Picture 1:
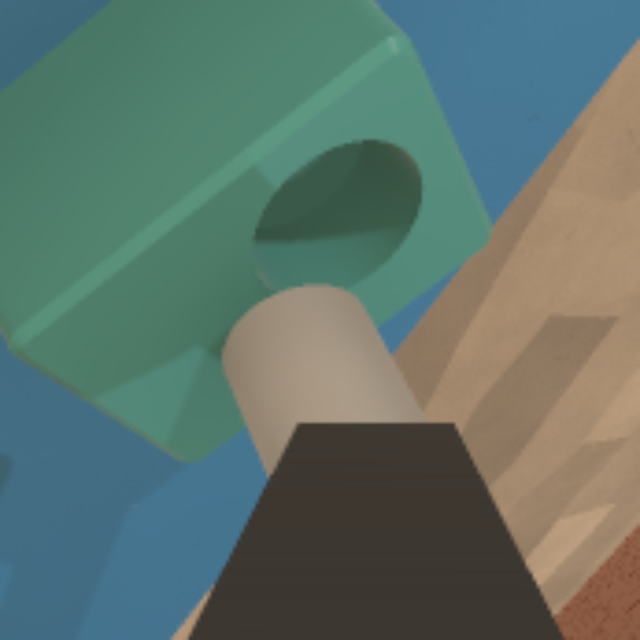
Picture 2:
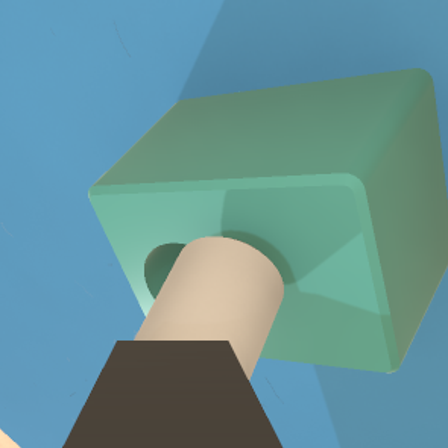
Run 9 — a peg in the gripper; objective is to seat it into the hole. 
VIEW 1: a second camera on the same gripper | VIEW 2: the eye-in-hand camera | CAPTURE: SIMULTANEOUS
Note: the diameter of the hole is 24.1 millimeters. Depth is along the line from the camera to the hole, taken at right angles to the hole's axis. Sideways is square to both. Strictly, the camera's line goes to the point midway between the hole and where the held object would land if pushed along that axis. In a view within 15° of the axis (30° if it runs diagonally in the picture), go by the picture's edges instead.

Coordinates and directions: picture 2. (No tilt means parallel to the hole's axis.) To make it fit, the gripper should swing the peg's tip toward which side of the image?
Right
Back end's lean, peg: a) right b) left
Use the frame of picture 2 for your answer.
a
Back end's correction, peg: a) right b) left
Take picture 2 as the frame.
b
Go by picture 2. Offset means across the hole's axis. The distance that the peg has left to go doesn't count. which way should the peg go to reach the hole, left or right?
left
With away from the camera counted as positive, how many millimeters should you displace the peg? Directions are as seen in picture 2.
15.3 mm
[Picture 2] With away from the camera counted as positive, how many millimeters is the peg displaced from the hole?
-15.3 mm
